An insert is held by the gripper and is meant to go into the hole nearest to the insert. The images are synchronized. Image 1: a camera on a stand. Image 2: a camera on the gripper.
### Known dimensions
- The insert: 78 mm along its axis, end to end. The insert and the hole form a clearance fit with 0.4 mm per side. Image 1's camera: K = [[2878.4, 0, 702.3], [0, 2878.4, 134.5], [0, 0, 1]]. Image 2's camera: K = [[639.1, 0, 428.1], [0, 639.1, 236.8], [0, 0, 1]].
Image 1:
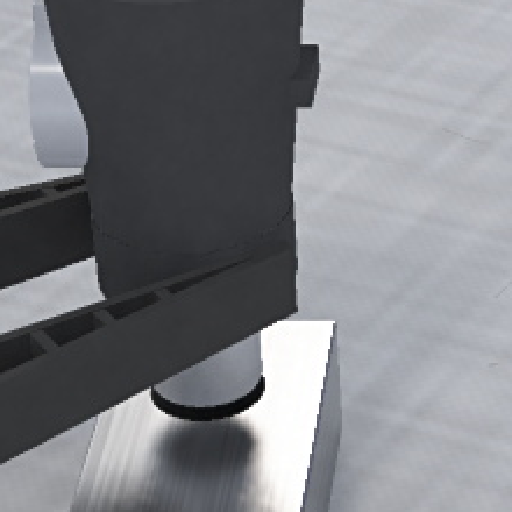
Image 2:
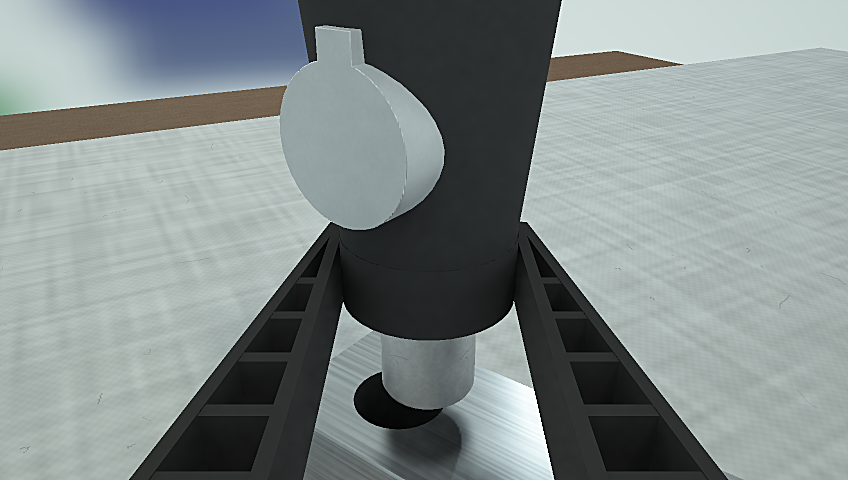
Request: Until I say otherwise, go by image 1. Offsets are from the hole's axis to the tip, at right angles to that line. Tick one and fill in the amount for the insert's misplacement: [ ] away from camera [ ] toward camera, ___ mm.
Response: Toward camera, 6.5 mm
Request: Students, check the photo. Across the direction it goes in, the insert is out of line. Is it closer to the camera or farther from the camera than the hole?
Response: Closer
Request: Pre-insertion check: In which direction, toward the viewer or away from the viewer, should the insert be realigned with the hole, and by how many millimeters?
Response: Away from the viewer, 6.5 mm
